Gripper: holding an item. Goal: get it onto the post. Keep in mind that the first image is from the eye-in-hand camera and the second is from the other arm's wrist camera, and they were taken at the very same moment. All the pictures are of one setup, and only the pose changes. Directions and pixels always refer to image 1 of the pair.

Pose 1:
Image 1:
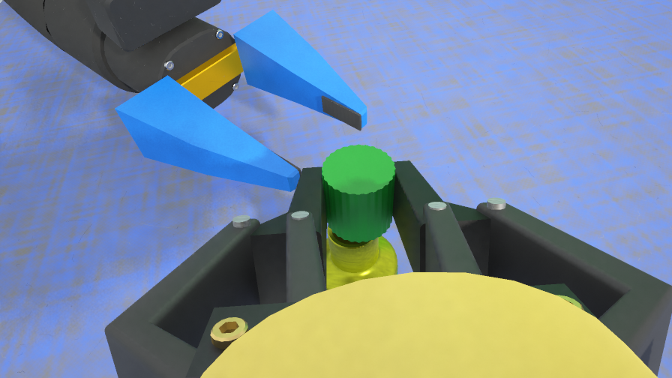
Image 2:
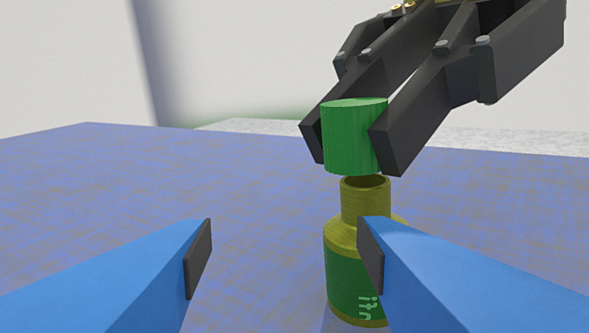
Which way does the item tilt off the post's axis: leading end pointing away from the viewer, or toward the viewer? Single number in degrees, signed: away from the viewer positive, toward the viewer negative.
+1

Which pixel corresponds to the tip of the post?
(352, 228)

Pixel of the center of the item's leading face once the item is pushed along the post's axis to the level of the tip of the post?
(360, 225)

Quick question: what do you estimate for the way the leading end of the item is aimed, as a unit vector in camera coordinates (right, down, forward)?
[0.05, 0.70, 0.71]

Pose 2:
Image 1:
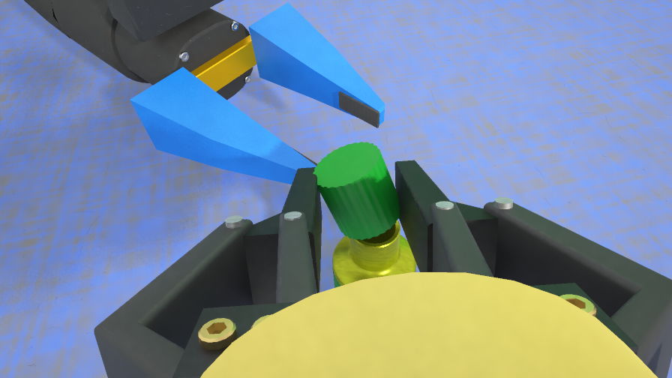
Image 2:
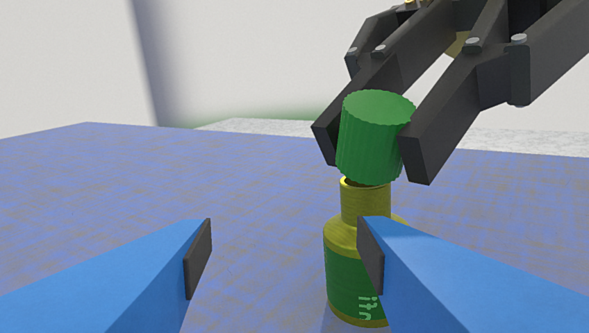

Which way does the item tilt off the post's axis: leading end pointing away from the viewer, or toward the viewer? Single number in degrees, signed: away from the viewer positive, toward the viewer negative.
-8

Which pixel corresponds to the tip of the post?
(374, 226)

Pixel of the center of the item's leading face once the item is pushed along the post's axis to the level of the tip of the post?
(370, 226)

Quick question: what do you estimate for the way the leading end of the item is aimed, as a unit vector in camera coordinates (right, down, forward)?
[0.38, 0.75, 0.55]

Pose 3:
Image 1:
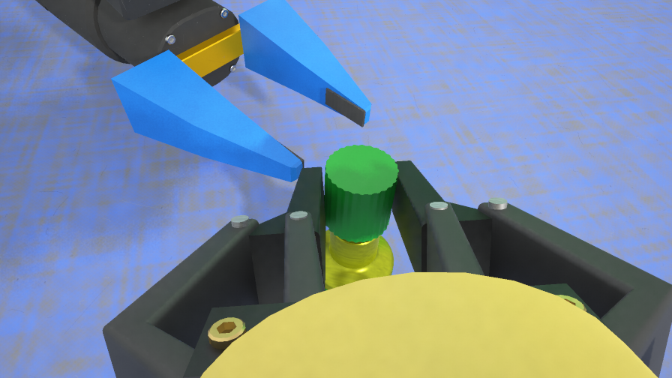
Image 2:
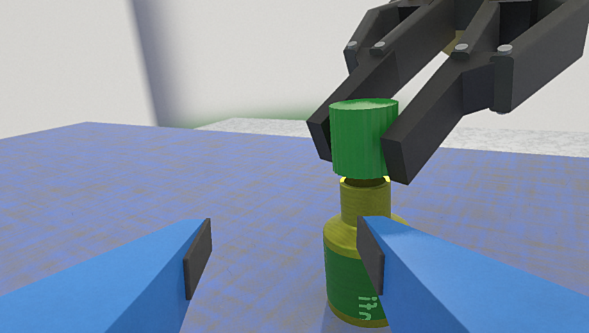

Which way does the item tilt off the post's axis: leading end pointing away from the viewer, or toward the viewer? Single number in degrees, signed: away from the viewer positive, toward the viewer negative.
0

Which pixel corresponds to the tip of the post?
(355, 224)

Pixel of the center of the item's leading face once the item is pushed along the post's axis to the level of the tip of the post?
(355, 224)

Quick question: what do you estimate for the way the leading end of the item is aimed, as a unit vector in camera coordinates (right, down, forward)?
[-0.04, 0.70, 0.71]

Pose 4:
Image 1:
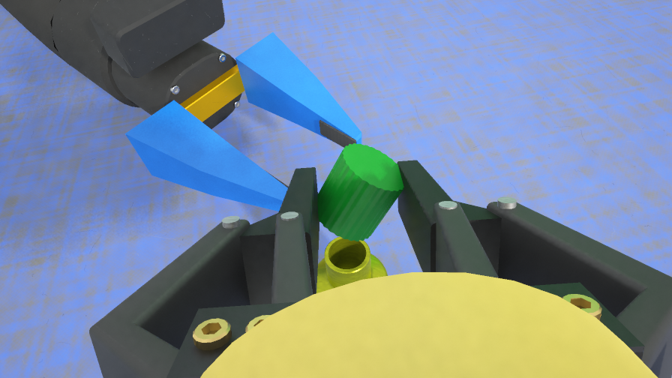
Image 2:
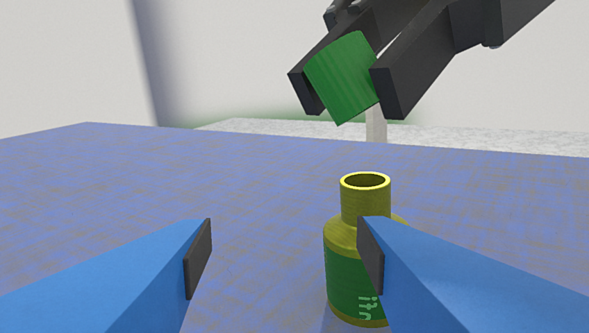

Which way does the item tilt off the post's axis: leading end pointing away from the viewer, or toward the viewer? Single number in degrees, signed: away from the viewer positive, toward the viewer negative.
-8

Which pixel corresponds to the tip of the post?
(347, 253)

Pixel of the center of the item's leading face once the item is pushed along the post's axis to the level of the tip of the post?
(347, 257)

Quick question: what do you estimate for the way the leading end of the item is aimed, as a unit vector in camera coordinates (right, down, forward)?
[-0.43, 0.73, 0.54]

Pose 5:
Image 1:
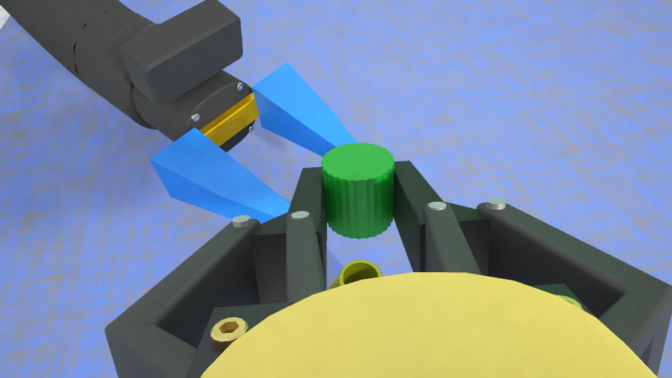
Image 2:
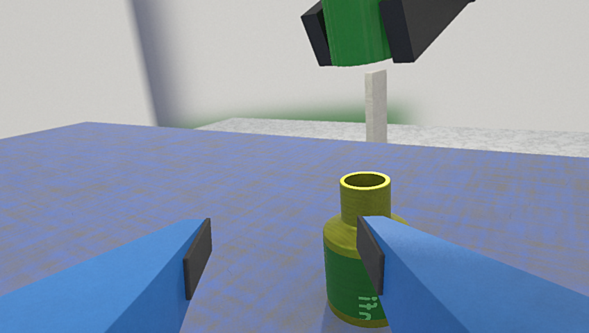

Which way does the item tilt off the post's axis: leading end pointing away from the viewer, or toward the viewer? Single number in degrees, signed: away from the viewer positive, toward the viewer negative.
-10

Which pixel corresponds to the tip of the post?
(360, 277)

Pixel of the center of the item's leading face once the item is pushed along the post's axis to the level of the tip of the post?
(361, 283)

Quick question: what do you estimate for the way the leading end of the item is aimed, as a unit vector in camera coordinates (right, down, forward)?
[0.06, 0.82, 0.57]
